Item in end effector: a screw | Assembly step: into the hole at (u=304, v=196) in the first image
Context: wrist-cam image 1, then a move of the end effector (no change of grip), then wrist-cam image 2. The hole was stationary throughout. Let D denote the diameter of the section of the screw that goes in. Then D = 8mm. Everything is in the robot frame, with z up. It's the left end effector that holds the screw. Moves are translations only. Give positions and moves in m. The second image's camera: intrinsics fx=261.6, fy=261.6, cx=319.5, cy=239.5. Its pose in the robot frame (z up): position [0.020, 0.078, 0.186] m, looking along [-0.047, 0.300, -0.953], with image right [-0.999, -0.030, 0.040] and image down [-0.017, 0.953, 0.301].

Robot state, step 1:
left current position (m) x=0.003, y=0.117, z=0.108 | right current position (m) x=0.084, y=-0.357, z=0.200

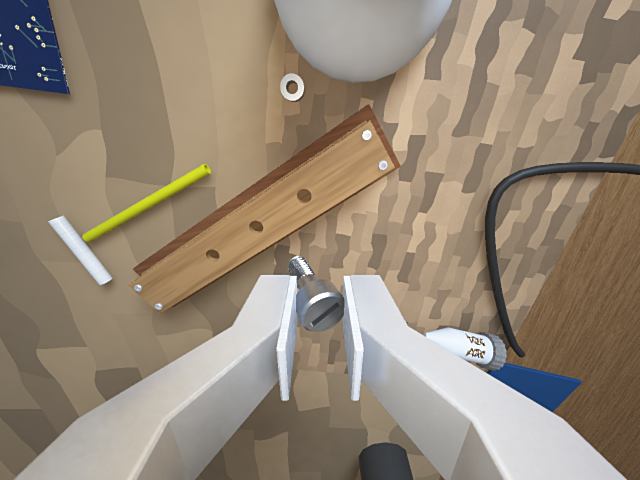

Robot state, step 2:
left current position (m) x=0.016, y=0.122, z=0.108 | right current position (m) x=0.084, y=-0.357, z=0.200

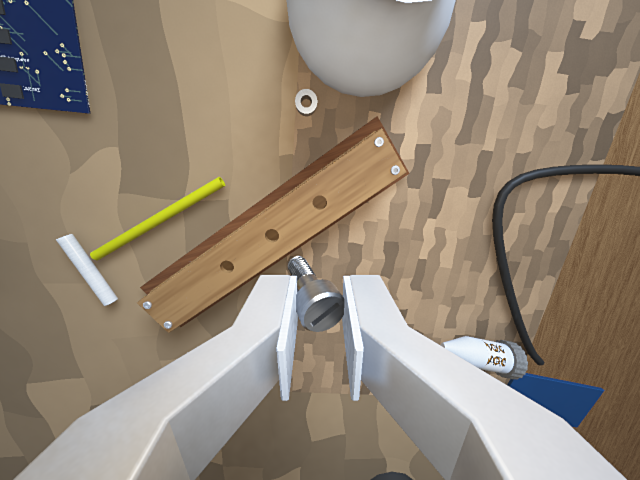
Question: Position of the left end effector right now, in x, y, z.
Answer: x=0.016, y=0.122, z=0.108
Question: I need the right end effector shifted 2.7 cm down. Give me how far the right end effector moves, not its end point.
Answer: x=0.000, y=0.000, z=-0.027
